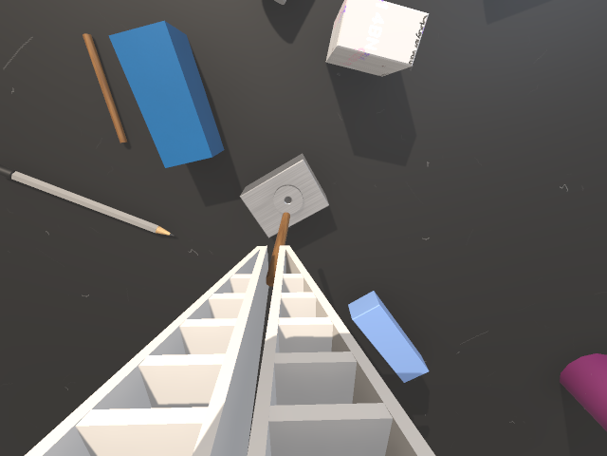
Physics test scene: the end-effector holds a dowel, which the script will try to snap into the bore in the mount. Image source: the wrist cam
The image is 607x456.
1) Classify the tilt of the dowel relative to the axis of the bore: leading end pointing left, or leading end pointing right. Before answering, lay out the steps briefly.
Leading end at [286, 215]
50 mm back along its center line: [275, 263]
If it were straight, that would be at [282, 263]
The difference has a component of 6.5 px left
At about 2.6 px/mm, that's 6.5 / 2.6 = 2.5 mm
Its rear end leans asin(2.5 / 50) = 3° that way, so its leading end points right
Final answer: Right
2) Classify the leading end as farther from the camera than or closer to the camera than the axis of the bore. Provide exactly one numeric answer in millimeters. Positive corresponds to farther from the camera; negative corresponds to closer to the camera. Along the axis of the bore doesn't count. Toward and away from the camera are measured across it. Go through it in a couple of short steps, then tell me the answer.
Leading end at [286, 215], bore at [288, 200]
Gap along the axis ≈ 32.6 mm
Pushed straight in, it lands at [287, 197]
Its miss has a component of 2.5 px closer to the camera
Scale that way ≈ 1.44 px/mm
Offset = 2.5 / 1.44 = 1.7 mm
Final answer: -1.7
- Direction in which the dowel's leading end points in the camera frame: [0.02, -0.41, 0.91]
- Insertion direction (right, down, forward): [-0.03, -0.41, 0.91]
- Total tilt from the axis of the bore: 3°
